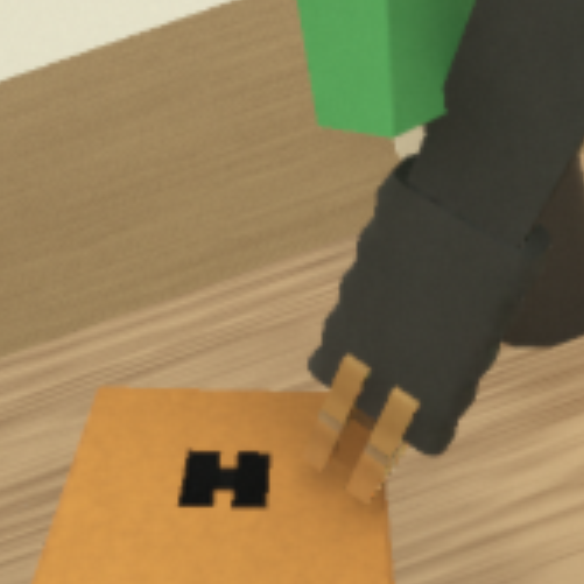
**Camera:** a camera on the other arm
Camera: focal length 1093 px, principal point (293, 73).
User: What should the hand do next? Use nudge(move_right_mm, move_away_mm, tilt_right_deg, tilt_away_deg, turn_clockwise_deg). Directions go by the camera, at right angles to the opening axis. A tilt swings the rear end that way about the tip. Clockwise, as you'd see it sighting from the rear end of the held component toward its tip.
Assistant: nudge(-7.4, 0.8, -15, 15, -29)
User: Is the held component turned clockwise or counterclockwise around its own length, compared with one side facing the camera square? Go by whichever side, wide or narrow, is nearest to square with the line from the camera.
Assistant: Clockwise
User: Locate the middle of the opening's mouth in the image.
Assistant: (225, 478)
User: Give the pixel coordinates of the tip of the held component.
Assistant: (352, 457)
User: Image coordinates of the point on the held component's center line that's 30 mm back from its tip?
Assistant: (552, 31)
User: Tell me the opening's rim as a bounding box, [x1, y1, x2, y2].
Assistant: [177, 450, 271, 509]
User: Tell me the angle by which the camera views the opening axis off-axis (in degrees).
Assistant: 52 deg
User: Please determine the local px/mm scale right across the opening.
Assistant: 16.7
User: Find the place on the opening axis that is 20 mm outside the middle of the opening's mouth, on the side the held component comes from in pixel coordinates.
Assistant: (223, 168)
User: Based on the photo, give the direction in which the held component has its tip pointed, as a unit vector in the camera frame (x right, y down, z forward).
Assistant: [-0.27, 0.81, 0.52]
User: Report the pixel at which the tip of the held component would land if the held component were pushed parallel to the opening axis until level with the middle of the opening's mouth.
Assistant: (351, 489)
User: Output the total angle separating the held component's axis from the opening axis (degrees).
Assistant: 21 deg
